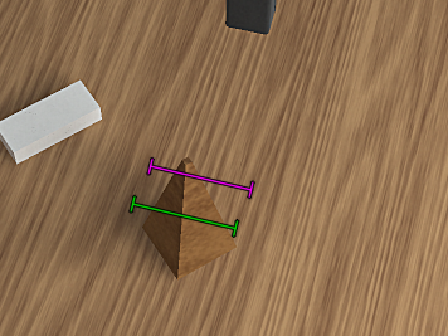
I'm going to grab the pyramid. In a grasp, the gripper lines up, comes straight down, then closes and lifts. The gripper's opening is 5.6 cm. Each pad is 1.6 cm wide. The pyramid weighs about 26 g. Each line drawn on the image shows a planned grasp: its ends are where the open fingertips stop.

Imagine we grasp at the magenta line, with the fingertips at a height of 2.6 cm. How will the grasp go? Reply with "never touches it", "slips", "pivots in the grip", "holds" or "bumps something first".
slips
